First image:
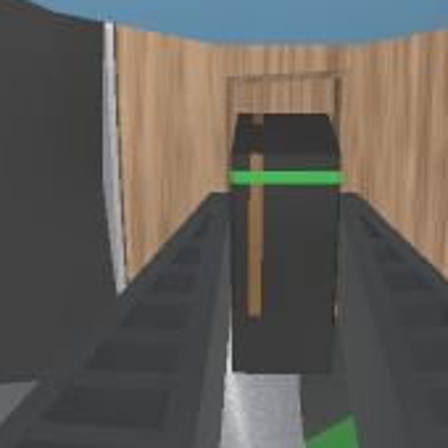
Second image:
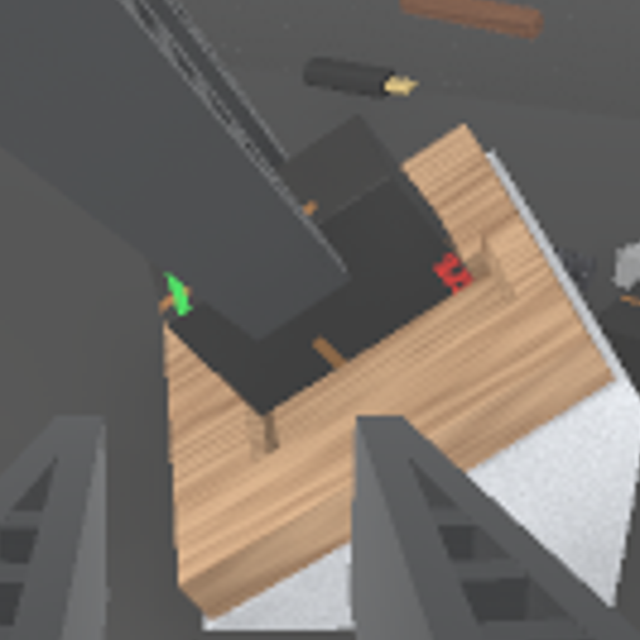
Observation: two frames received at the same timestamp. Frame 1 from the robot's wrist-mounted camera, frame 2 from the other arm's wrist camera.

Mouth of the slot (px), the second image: [371, 344]
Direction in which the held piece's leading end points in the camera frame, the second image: [0.56, 0.63, 0.54]
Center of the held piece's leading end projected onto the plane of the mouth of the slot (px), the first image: [269, 197]
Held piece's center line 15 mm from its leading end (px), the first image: [282, 243]
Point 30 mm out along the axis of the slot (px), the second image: [268, 206]

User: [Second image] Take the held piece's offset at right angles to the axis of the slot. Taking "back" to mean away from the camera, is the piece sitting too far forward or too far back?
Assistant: too far forward
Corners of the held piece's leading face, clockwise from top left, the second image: [239, 349], [441, 217], [475, 282], [262, 418]
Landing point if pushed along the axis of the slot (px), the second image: [380, 354]

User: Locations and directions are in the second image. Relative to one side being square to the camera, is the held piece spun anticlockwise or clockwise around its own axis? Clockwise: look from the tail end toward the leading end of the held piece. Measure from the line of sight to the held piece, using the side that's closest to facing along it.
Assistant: Clockwise

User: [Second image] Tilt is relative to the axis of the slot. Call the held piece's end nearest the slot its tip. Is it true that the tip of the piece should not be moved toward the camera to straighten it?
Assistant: No

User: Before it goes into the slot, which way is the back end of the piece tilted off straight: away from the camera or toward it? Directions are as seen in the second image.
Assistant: The back end is tilted 16° toward the camera.
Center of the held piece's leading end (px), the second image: [353, 317]
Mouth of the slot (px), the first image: [290, 190]
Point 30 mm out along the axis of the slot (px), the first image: [345, 251]
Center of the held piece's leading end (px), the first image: [281, 212]
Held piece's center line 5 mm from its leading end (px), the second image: [337, 299]
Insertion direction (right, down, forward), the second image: [0.57, 0.76, 0.30]
